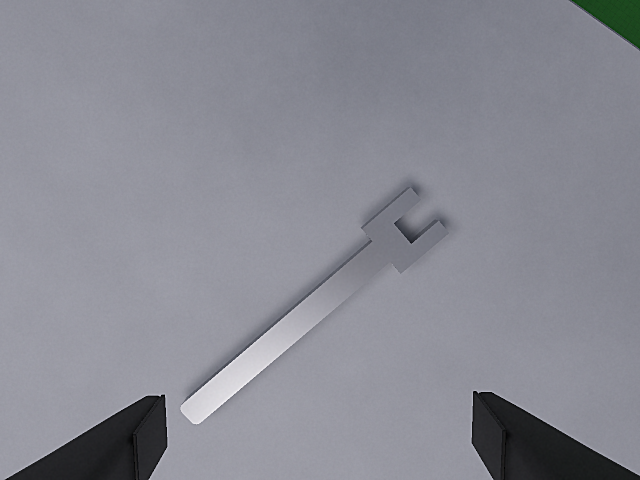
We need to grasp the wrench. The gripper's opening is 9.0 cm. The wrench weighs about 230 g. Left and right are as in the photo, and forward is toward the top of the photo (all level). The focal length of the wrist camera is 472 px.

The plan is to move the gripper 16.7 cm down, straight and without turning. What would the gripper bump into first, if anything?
The table

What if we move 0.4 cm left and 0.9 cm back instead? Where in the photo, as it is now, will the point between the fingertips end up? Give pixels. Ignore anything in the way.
[306, 448]

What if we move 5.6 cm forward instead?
[319, 228]

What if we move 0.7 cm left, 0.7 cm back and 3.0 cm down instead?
[299, 394]
